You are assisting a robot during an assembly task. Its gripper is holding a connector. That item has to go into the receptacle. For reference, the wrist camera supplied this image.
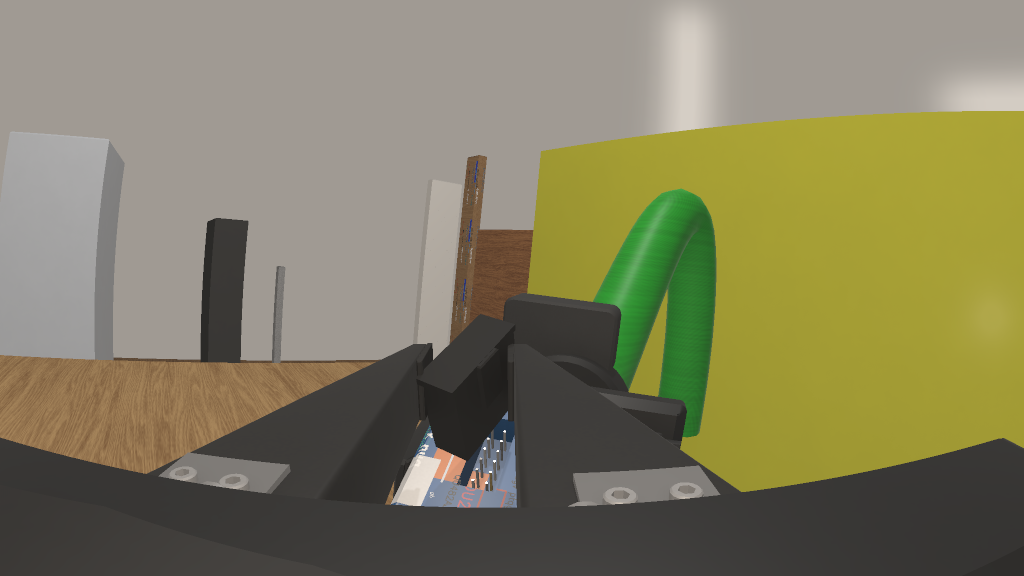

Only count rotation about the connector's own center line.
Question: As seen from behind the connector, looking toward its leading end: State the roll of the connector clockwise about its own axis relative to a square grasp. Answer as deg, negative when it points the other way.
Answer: 31
